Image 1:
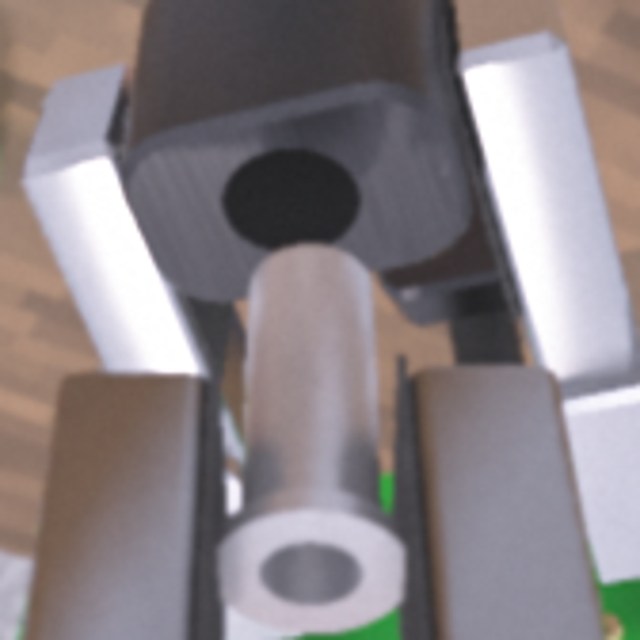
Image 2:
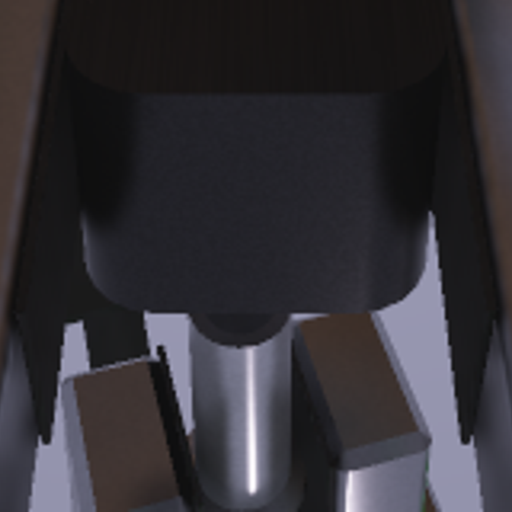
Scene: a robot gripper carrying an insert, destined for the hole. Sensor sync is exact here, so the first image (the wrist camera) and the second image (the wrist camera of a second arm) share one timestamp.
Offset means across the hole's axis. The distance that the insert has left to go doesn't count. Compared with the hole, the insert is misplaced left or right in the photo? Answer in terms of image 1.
Right
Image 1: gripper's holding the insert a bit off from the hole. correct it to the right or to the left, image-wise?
to the left
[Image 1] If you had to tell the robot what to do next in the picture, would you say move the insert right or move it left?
I'd say move it left.
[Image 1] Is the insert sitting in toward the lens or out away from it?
in
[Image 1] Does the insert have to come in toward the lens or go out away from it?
out
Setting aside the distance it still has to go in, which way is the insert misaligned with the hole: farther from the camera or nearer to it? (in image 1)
Nearer
